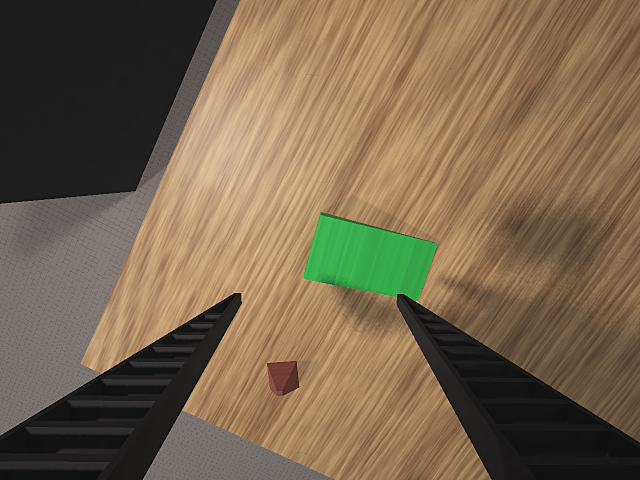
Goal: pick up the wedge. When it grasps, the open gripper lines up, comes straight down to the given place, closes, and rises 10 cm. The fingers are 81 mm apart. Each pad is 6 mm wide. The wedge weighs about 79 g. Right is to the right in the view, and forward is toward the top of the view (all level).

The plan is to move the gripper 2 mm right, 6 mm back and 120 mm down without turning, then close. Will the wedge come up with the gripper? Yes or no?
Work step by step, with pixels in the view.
Open fingertips: [275, 254] and [366, 255]
Their height above the table: 12 mm
Way in: a finger hits the wedge at [367, 252].
Answer: No

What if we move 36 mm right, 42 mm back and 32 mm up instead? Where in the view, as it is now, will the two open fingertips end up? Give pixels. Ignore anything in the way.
[309, 411] and [488, 412]

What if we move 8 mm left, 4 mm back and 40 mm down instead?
[244, 280] and [369, 281]

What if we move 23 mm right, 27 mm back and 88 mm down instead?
[297, 288] and [398, 289]

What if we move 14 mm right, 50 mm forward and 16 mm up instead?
[259, 205] and [442, 207]

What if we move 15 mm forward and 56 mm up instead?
[201, 317] and [437, 319]

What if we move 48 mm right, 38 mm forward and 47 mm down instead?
[330, 214] and [457, 215]

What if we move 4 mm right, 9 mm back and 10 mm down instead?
[254, 307] and [399, 308]

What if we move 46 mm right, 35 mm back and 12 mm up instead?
[329, 371] and [489, 372]
